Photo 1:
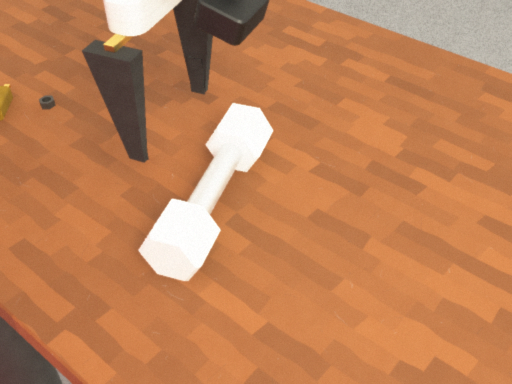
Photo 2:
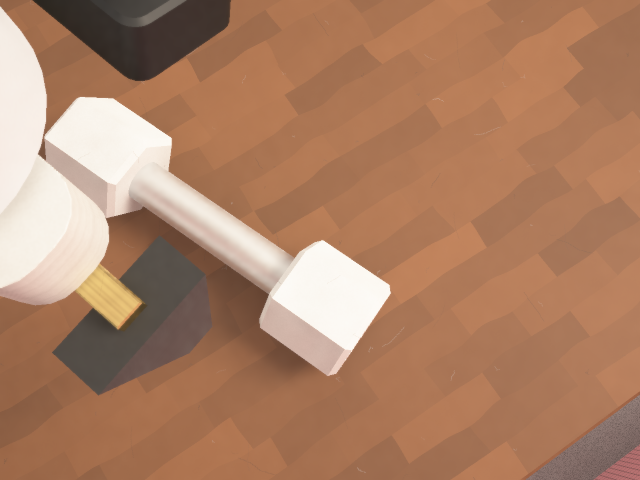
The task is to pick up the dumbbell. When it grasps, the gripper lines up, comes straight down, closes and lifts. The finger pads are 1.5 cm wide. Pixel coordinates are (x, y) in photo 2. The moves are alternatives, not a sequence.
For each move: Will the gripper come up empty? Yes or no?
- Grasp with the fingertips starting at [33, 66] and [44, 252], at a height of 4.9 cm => Yes
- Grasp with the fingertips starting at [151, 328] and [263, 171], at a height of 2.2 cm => No
